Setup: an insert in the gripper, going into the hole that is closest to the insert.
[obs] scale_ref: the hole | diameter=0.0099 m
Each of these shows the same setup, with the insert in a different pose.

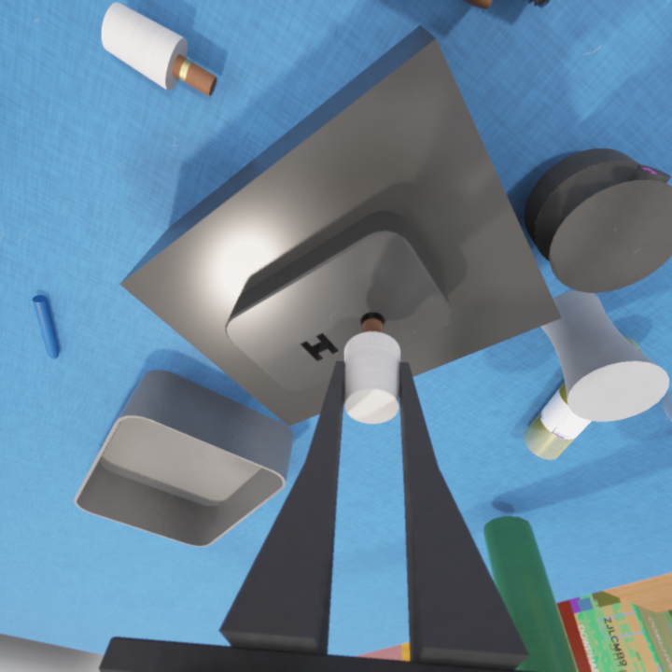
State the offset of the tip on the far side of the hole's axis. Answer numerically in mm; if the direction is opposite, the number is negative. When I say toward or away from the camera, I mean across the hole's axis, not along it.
0
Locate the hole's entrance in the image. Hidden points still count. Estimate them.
(372, 321)

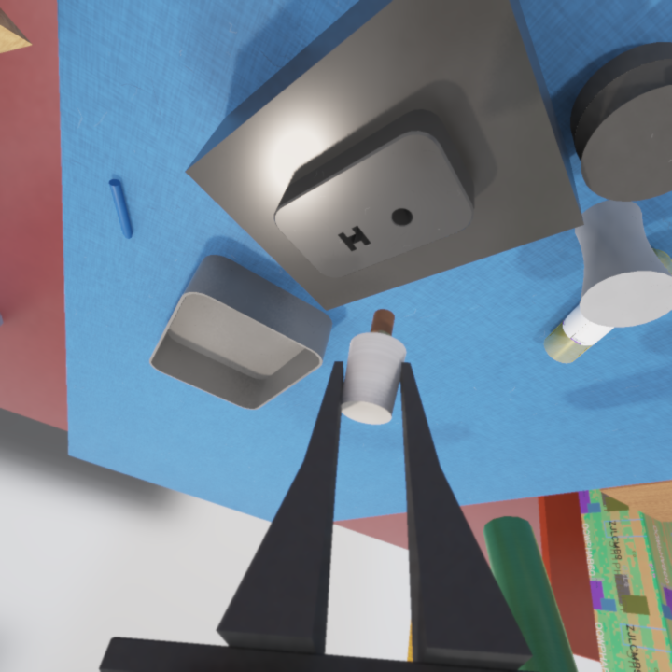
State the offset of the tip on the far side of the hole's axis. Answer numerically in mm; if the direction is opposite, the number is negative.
4
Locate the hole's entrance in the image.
(402, 217)

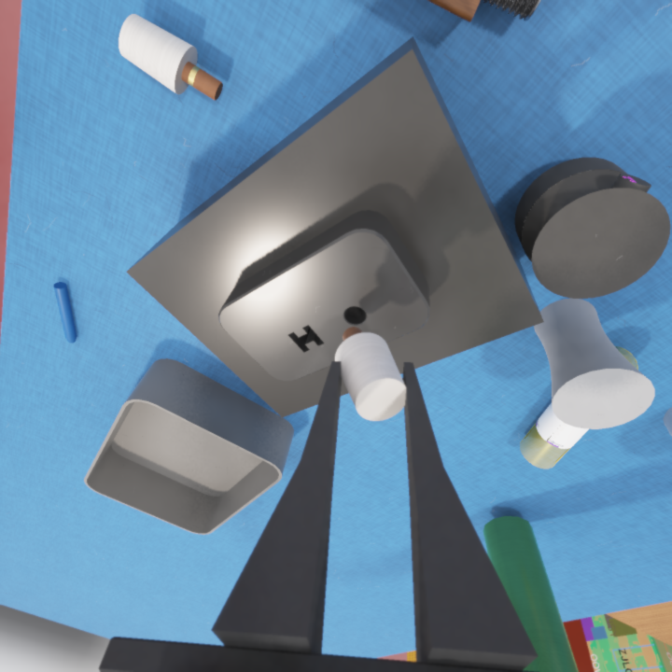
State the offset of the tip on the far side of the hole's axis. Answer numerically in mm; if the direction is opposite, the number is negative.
1
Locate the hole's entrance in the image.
(355, 316)
